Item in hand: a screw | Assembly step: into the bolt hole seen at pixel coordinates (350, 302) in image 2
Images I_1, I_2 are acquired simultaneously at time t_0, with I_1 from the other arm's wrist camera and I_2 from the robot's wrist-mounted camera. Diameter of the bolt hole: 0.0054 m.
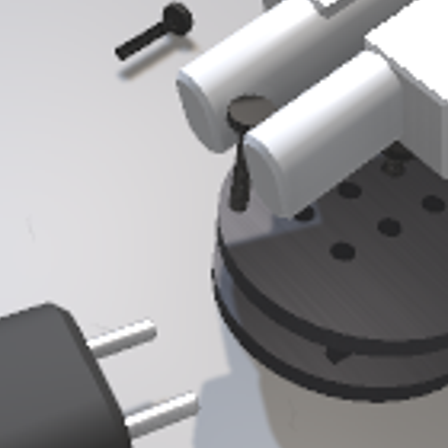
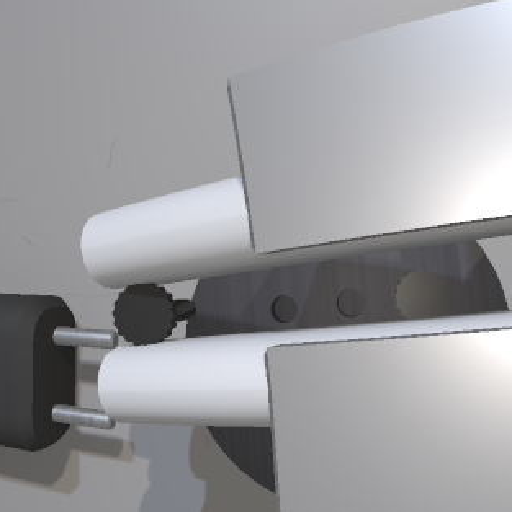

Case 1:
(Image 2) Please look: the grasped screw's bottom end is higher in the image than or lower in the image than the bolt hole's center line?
Lower
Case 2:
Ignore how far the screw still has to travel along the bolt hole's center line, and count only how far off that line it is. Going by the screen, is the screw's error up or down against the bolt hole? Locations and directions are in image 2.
The error is down on the screen.
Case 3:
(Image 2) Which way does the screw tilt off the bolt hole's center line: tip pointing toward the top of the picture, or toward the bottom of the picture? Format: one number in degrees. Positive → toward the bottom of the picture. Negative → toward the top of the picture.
0
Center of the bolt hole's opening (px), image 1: (349,190)
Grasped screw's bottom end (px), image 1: (237,206)
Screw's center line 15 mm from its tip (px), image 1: (247,149)
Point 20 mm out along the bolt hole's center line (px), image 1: (364,120)
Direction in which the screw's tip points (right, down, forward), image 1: [-0.13, 0.73, 0.67]
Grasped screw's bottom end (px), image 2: (186,309)
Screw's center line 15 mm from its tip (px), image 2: (161,312)
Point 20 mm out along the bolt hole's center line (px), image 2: (346,306)
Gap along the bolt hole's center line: 9.4 mm
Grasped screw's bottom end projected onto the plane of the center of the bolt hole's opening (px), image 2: (200,308)
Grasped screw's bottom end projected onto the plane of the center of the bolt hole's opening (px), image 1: (234,238)
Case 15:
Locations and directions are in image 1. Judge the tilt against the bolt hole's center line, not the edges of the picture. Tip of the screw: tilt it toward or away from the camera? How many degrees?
Away, 2°
